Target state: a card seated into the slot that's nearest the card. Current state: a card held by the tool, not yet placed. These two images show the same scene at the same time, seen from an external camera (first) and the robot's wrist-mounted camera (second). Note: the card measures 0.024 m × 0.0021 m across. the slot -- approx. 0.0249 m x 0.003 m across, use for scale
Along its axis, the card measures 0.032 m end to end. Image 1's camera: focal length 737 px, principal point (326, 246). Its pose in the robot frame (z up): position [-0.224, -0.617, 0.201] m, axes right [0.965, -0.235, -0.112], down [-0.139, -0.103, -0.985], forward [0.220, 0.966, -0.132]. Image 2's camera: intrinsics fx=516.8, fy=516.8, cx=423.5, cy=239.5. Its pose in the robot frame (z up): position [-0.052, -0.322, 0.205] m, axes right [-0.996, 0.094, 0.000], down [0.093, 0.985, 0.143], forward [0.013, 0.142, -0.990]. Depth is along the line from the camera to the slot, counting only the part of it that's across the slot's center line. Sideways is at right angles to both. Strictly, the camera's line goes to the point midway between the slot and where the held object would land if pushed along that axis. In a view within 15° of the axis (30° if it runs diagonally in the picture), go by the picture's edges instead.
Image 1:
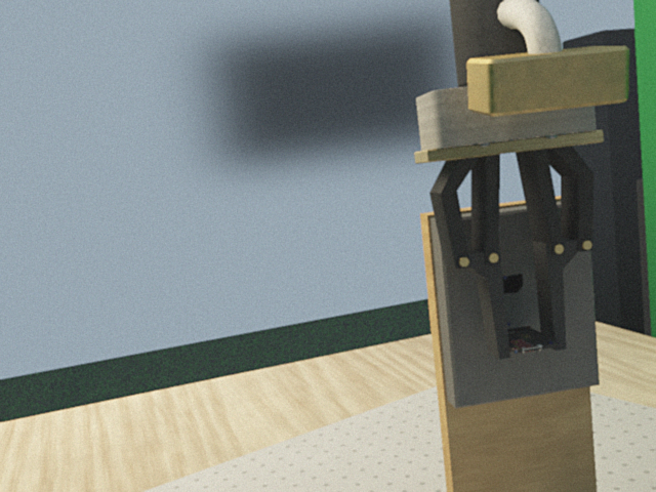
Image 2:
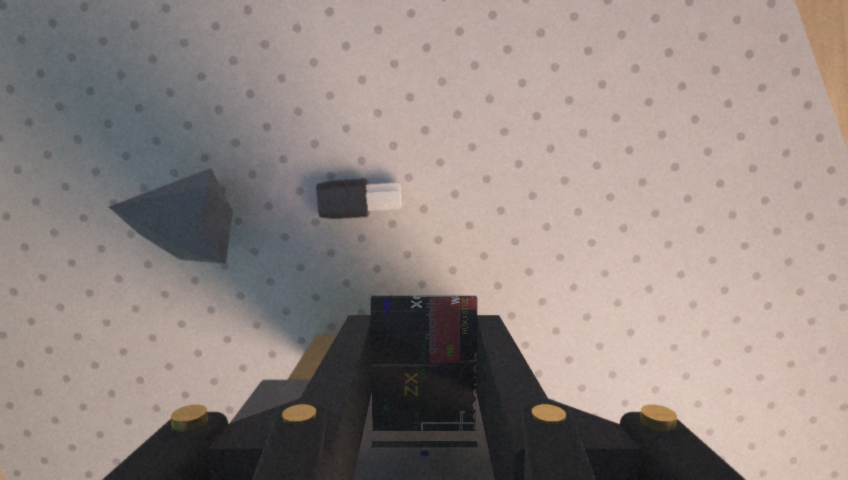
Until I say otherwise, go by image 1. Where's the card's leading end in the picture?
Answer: (512, 333)

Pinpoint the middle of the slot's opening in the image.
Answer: (509, 331)

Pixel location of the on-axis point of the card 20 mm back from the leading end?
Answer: (527, 342)

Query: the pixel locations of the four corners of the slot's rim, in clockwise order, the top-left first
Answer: (487, 332), (530, 325), (531, 331), (487, 337)

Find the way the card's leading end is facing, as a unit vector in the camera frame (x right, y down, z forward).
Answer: [-0.14, -0.11, 0.98]

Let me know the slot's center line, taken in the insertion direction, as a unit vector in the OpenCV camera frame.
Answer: [-0.14, -0.12, 0.98]

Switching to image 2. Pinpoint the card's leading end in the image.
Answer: (424, 429)

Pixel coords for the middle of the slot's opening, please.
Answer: (424, 444)

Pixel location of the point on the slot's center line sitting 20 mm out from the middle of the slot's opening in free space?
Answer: (424, 362)

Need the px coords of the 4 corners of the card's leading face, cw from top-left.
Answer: (373, 426), (474, 426), (475, 431), (372, 431)

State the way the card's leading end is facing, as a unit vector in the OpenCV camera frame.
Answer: [0.00, 0.99, 0.14]

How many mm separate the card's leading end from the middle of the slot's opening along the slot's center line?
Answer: 3.7 mm

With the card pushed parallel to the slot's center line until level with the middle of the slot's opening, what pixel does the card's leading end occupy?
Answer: (424, 443)

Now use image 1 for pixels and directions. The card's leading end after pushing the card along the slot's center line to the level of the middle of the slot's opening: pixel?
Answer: (509, 331)

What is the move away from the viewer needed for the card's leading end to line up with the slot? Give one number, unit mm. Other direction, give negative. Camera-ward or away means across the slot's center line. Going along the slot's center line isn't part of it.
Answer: -0.2
